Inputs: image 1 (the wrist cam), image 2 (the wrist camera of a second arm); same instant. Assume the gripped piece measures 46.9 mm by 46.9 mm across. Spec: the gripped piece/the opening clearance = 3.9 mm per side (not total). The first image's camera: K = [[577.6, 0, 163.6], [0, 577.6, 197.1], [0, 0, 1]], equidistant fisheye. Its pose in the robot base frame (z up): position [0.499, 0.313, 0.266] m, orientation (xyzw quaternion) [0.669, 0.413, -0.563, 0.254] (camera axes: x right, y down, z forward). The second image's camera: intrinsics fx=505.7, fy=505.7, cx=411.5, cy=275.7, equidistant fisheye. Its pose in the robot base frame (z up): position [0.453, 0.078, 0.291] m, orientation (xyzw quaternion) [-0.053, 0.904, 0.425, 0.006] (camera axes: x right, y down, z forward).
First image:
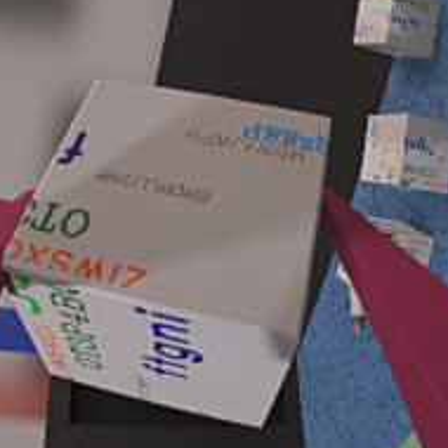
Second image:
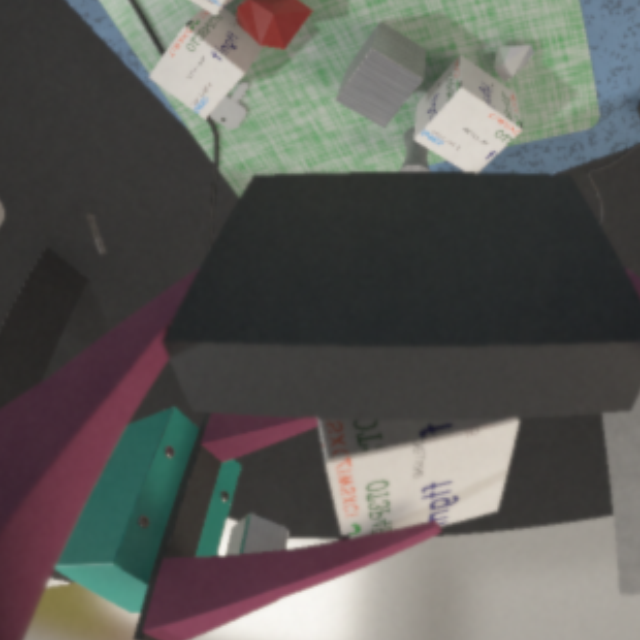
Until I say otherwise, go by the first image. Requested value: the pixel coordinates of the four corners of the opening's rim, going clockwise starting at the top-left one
[84, 242], [269, 246], [287, 425], [68, 424]
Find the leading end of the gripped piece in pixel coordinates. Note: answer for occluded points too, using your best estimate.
[181, 309]
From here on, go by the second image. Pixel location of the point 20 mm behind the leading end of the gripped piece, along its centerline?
[401, 422]
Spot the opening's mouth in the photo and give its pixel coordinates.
[423, 307]
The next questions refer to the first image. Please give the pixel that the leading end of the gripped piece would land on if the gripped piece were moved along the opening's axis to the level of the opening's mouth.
[176, 348]
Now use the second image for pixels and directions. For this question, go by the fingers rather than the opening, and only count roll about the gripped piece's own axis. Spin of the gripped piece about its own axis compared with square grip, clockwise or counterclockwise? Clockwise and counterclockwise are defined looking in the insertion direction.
clockwise
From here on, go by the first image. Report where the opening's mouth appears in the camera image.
[178, 329]
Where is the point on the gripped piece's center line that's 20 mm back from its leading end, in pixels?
[181, 263]
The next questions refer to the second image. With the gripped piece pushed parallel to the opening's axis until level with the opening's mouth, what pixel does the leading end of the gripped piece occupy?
[399, 308]
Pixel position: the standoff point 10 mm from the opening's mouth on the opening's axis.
[422, 338]
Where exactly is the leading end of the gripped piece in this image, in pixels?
[400, 373]
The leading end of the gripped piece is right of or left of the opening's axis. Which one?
left
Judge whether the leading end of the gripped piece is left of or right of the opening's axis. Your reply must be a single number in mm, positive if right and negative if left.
-5.6
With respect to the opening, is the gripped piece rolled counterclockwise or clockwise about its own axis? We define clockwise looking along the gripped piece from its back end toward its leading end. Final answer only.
clockwise
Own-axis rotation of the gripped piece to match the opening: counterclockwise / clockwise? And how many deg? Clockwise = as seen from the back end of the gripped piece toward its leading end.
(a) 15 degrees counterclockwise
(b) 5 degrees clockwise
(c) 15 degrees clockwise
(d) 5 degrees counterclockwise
a
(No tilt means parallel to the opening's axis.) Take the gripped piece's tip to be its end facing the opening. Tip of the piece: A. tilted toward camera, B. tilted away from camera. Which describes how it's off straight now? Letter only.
B
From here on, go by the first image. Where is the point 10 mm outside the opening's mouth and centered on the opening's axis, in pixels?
[180, 312]
